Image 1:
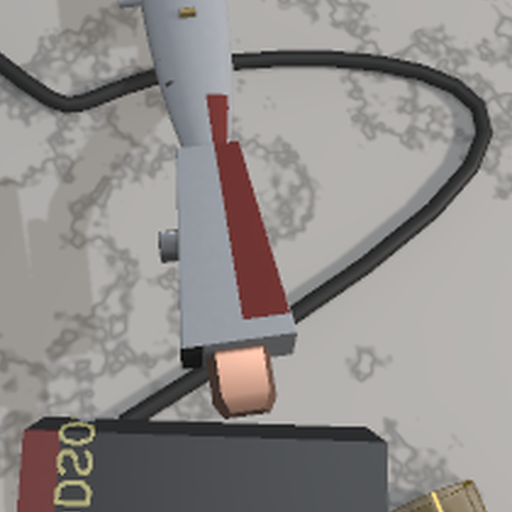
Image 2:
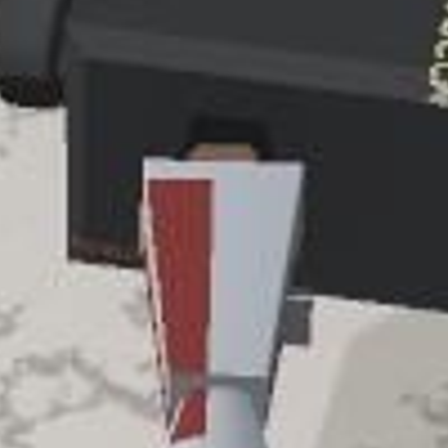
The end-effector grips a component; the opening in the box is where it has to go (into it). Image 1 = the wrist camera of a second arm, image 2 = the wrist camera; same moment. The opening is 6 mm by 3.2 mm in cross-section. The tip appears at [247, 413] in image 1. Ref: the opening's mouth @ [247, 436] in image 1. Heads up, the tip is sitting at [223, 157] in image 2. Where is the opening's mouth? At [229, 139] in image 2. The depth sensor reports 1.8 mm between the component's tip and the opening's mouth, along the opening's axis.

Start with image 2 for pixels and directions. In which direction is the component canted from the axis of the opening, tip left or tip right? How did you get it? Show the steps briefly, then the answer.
Tip at [223, 157]
20 mm back along its center line: [217, 374]
If it were straight, that would be at [152, 368]
The difference has a component of 63.4 px right
At about 18.45 px/mm, that's 63.4 / 18.45 = 3.4 mm
Its tail end leans asin(3.4 / 20) = 10° that way, so its tip points left
=> left
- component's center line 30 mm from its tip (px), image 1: [194, 72]
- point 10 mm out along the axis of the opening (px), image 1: [250, 312]
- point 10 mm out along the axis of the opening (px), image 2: [196, 238]
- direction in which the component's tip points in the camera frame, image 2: [-0.02, -0.59, 0.81]
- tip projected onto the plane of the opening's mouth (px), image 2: [229, 140]
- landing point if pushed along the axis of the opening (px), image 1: [247, 436]

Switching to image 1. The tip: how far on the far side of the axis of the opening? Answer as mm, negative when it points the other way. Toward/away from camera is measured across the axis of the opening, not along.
0.1
